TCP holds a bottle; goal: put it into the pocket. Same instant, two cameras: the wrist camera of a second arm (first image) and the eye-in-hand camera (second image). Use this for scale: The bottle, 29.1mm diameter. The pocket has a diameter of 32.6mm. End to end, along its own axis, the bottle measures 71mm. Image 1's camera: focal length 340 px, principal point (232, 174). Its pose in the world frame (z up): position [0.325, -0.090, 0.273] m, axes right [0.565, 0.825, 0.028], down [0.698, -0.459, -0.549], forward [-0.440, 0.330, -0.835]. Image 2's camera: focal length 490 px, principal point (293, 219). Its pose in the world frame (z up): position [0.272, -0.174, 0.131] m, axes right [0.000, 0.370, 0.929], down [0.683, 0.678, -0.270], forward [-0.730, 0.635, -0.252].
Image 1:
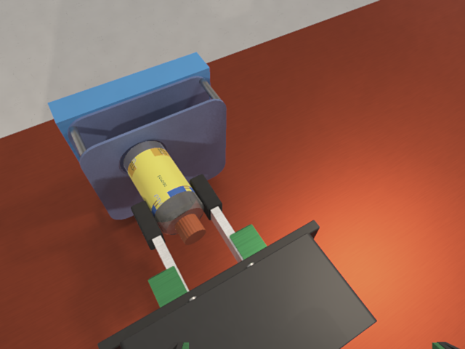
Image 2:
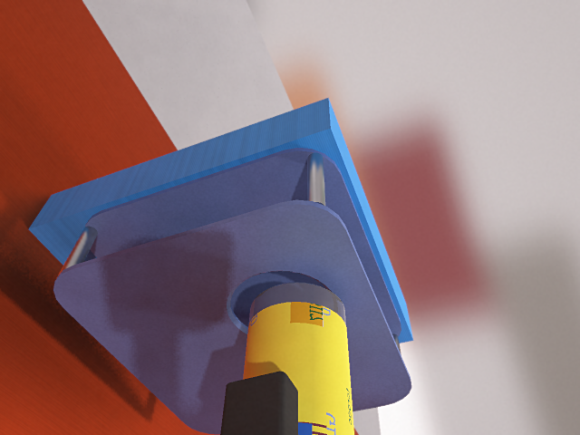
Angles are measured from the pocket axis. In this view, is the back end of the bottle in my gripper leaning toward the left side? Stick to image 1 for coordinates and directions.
No
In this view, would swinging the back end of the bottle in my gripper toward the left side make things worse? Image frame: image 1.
No
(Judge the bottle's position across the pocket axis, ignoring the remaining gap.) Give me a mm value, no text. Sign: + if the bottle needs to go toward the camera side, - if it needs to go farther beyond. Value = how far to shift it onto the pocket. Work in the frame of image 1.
-5
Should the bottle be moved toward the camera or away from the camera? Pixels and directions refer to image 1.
away from the camera
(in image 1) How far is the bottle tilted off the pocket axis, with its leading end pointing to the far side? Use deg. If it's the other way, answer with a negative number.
-1.2
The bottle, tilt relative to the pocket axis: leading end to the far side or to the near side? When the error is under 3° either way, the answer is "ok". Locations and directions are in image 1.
ok
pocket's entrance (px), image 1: (143, 158)
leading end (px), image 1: (142, 154)
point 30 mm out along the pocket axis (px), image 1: (161, 191)
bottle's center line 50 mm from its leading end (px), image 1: (178, 210)
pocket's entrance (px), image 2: (282, 309)
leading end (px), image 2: (297, 308)
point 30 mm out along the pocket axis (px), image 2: (277, 397)
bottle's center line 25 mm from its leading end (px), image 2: (296, 382)
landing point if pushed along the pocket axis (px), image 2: (297, 306)
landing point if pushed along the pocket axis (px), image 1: (142, 154)
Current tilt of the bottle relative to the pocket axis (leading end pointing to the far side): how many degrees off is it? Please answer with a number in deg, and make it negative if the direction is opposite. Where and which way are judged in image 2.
-3.1
